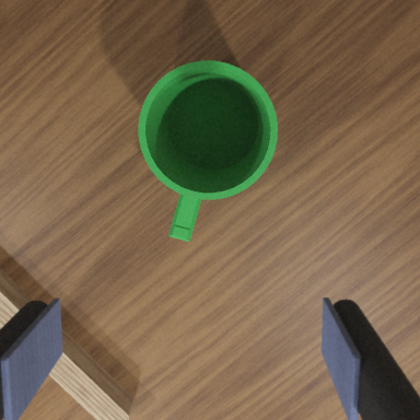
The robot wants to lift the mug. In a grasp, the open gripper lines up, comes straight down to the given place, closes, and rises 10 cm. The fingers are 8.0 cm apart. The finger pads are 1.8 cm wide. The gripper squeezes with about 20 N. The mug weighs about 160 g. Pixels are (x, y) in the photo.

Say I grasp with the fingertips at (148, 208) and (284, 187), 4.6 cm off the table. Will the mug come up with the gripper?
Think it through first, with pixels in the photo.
Way in: clear.
The fingers overlap it by 2.9 cm from their tips.
Width at the pads: 3.7 cm
Once gripped, the pads press on it head-on.
Weight: about 160 g
Center of mass: (208, 137), 3.3 cm horizontally from the middle of where it's gripped
The pads can hold that.
Answer: Yes
